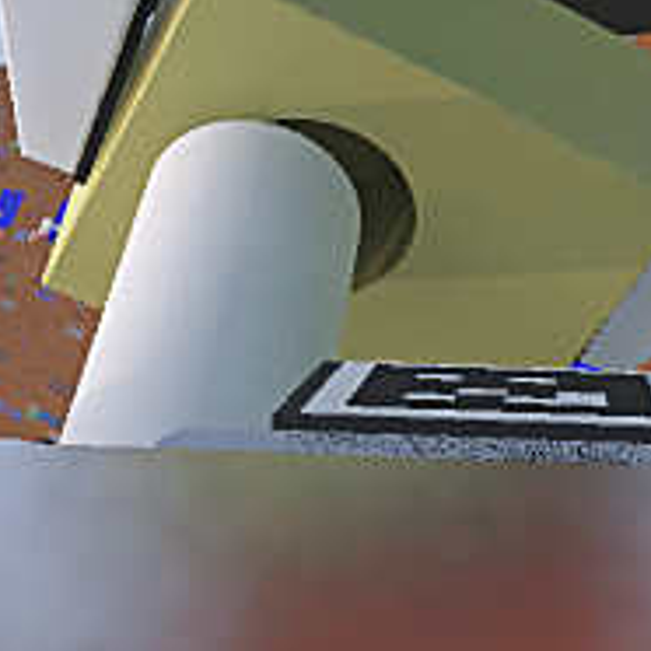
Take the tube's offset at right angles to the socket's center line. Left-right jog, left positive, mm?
-4.2 mm
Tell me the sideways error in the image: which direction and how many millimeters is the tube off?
Left, 4.2 mm
